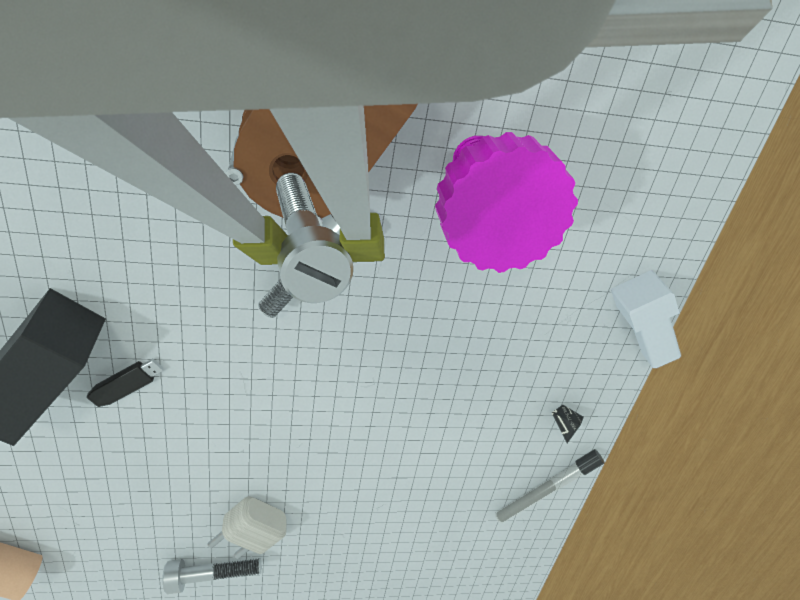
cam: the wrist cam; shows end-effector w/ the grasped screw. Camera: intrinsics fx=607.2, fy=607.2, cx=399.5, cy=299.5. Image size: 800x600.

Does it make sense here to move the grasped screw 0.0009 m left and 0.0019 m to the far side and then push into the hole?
No. That move goes the wrong way. Swing the grasped screw's rear end 7.9 deg left, pivoting on its tip. Shift the grasped screw 0.0009 m left and 0.0019 m to the near side. Then guide it straight in.
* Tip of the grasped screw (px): [290, 186]
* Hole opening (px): [288, 171]
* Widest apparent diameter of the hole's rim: 33 px
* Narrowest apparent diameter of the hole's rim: 30 px
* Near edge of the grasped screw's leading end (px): [291, 172]
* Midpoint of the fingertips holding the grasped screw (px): [321, 250]
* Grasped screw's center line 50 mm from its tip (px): [314, 261]
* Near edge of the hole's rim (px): [289, 156]
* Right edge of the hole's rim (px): [304, 172]
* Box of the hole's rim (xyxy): [272, 156, 304, 186]
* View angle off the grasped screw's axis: 24.1 deg
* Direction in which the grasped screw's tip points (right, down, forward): [-0.27, -0.55, 0.79]
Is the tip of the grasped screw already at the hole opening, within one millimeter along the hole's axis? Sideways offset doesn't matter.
No
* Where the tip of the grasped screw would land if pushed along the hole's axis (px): [291, 177]
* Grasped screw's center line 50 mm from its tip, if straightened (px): [287, 264]
